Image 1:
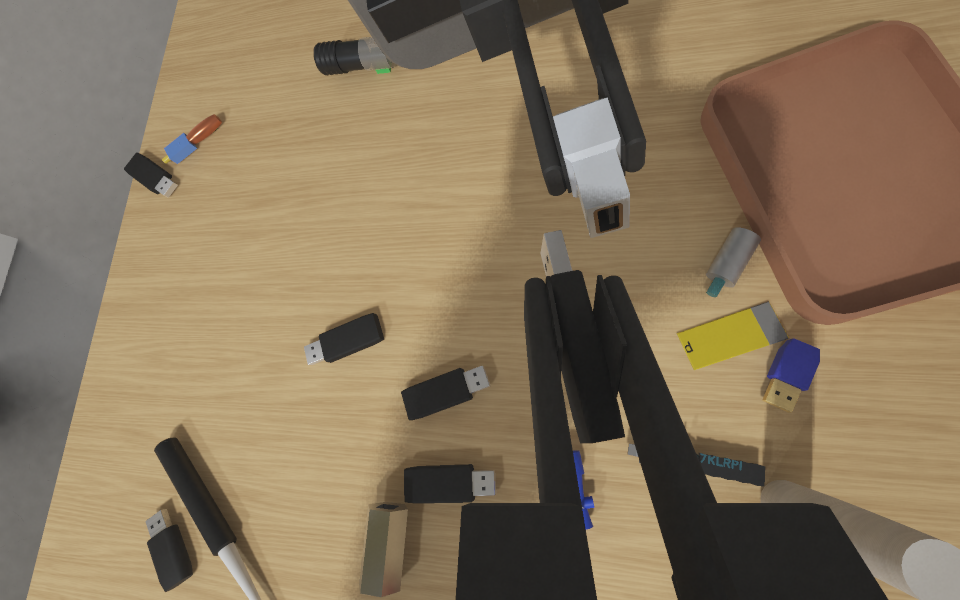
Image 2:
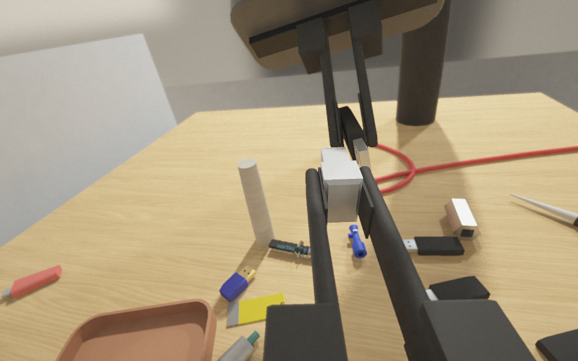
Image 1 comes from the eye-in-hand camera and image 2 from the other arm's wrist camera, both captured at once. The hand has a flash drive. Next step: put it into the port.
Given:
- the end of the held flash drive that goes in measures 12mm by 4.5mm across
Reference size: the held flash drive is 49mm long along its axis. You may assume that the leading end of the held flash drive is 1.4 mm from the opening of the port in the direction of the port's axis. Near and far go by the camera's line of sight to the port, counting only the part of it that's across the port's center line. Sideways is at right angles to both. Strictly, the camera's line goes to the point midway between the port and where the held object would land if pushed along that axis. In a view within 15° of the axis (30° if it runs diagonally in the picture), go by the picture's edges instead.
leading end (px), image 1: (550, 241)
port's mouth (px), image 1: (608, 219)
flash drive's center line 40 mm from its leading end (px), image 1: (590, 398)
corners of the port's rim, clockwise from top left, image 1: (597, 211), (618, 204), (619, 226), (600, 232)
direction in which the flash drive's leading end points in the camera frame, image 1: [-0.18, -0.93, 0.32]
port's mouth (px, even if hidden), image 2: (332, 164)
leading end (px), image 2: (365, 162)
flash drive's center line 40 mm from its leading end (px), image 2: (348, 126)
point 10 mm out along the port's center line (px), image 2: (329, 153)
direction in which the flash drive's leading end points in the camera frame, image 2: [0.01, 0.58, -0.82]
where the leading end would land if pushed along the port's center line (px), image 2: (365, 163)
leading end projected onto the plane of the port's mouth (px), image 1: (549, 236)

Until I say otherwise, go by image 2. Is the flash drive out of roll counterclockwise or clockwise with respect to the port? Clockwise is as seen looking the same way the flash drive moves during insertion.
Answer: clockwise

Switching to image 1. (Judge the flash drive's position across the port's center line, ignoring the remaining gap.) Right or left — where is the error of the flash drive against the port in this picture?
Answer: Left

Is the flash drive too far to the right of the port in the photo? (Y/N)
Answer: N
